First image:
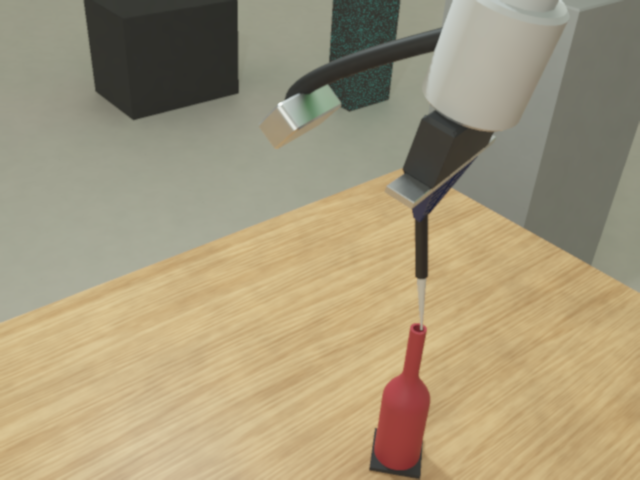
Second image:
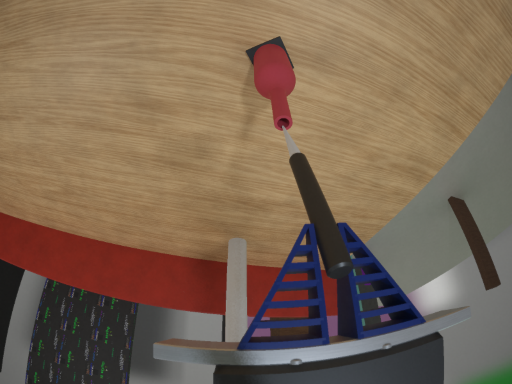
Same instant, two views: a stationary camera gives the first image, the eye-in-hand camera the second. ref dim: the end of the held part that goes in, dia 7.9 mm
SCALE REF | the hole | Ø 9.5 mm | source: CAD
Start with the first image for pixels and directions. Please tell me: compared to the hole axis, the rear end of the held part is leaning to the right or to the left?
left

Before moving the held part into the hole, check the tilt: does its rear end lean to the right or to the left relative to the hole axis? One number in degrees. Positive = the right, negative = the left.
-8.5

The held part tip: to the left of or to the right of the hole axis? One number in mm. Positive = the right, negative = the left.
3

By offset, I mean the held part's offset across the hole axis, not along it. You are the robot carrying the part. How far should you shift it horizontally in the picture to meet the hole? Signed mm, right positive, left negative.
-3 mm
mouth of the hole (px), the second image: [283, 123]
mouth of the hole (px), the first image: [418, 328]
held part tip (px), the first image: [421, 329]

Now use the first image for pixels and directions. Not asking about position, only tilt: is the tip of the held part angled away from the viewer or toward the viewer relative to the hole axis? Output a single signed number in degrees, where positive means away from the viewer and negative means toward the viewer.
-7.6

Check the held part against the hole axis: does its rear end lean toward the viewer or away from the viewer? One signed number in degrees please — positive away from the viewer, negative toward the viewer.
7.6
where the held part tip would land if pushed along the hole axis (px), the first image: [421, 329]
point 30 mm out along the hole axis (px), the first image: [423, 300]
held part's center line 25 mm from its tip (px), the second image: [289, 140]
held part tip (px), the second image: [283, 126]
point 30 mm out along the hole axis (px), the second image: [287, 147]
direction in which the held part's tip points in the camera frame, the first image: [0.06, 0.91, 0.42]
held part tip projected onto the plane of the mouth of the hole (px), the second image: [283, 126]

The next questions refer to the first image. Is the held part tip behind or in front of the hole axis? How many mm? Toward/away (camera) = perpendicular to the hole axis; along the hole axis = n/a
1 mm in front
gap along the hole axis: 0 mm
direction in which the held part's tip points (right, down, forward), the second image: [-0.08, -0.62, 0.78]
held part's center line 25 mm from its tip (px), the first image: [421, 303]

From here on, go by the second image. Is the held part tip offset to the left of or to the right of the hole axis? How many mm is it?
1 mm left

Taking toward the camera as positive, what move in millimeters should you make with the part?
3 mm

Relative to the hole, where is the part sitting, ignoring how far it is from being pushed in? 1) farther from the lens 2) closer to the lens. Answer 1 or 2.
1
